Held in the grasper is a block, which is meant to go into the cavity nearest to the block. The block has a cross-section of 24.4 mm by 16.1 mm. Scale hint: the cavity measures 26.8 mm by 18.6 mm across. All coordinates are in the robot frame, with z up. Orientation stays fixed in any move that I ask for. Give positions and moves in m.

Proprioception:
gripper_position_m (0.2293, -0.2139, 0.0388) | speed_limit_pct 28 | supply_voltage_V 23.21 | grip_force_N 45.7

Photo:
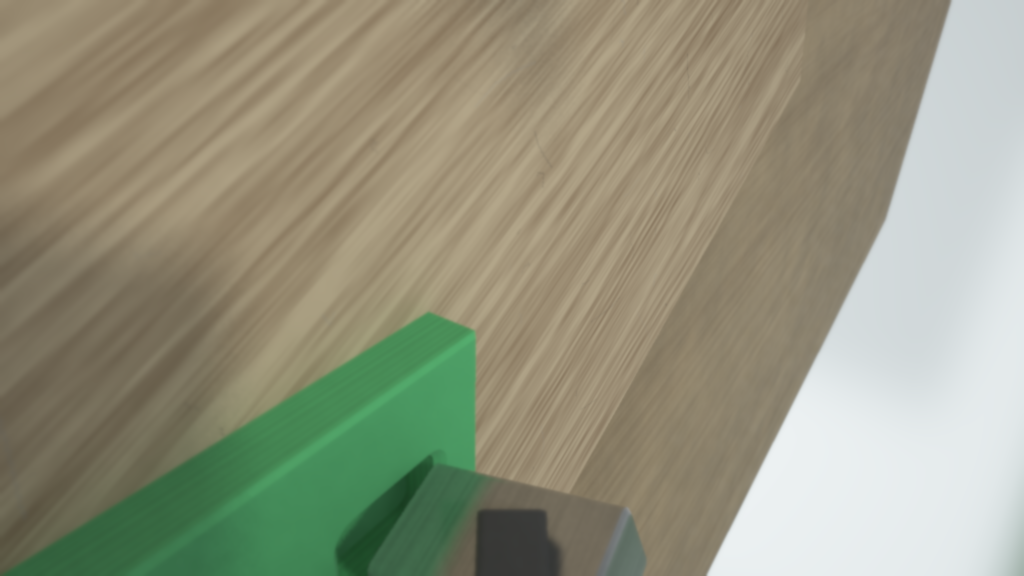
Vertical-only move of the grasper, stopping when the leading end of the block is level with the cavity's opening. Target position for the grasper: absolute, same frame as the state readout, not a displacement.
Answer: (0.2293, -0.2139, 0.0323)

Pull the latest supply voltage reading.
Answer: 23.21 V
